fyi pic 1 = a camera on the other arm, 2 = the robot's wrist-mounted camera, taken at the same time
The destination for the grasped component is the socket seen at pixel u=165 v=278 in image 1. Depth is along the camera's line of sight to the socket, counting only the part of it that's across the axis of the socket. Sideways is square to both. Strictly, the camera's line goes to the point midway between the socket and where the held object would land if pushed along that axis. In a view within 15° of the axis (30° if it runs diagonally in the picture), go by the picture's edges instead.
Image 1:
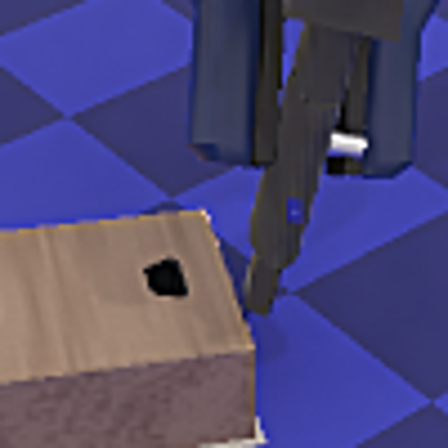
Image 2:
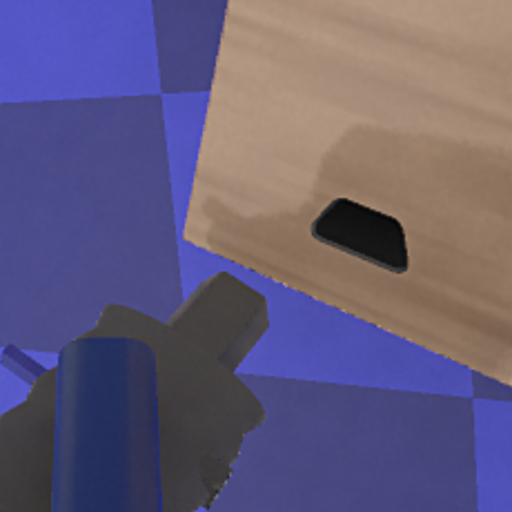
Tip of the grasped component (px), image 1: [256, 299]
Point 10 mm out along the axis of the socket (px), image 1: [164, 213]
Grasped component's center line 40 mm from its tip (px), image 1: [335, 17]
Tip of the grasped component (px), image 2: [240, 294]
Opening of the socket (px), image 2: [362, 232]
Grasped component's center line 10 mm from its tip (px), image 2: [182, 362]
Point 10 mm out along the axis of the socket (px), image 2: [313, 280]
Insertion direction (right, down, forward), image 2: [0.56, -0.36, 0.75]
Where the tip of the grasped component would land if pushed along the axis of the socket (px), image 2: [247, 287]
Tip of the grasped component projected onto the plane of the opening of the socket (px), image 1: [255, 309]
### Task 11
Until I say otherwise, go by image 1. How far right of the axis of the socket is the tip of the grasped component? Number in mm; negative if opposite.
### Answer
11.4
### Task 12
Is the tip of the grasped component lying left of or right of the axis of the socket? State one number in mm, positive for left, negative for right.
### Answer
-11.4
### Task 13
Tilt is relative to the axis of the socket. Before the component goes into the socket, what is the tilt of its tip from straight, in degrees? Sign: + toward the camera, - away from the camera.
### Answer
+3°
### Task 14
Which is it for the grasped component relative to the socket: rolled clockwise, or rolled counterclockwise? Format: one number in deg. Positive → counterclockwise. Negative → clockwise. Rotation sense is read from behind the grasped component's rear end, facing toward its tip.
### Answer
-13
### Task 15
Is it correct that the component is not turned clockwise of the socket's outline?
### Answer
No
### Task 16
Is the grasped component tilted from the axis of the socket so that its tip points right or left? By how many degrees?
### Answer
Left, 12°
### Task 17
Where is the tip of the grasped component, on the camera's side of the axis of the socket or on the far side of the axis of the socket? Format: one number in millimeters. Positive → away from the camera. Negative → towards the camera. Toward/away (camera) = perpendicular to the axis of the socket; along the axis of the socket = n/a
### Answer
-6.6
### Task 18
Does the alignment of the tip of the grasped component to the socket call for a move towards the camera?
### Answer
No
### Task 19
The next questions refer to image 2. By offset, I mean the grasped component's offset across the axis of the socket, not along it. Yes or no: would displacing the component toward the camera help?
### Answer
Yes
